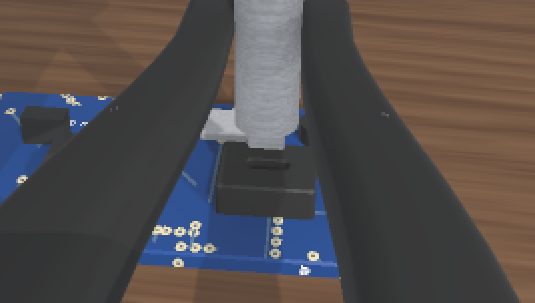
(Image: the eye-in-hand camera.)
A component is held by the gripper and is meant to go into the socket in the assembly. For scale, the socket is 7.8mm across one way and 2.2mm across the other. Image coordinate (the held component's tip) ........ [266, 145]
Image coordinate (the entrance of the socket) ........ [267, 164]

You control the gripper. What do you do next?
It's lined up and straight, so guide it straight in.
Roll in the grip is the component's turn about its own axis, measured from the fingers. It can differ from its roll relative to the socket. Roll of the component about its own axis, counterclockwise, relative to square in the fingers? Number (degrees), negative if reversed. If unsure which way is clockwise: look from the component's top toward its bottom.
-2
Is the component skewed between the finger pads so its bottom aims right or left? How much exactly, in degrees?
Left, 1°
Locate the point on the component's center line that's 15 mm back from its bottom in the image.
[267, 76]
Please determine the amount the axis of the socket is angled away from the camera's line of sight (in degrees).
48°
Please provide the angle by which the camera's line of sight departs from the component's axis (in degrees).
49°
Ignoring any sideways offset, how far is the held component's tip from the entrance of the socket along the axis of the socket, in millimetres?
4.1 mm
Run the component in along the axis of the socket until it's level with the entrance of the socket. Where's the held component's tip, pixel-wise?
[265, 163]
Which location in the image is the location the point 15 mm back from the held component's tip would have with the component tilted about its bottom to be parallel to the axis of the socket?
[267, 76]
